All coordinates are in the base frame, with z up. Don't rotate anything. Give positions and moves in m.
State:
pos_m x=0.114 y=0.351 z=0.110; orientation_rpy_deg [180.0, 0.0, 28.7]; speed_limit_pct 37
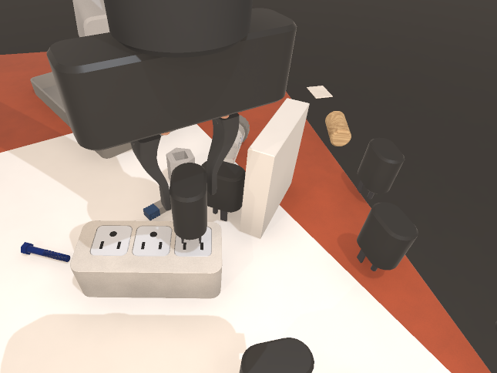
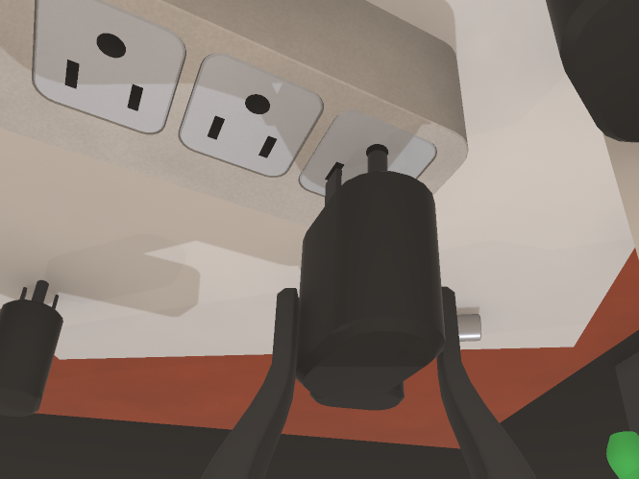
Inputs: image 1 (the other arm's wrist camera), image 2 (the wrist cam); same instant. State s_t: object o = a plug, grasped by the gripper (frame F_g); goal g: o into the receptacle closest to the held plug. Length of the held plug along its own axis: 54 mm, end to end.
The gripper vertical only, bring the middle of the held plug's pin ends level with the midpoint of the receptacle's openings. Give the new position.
x=0.114 y=0.351 z=0.106
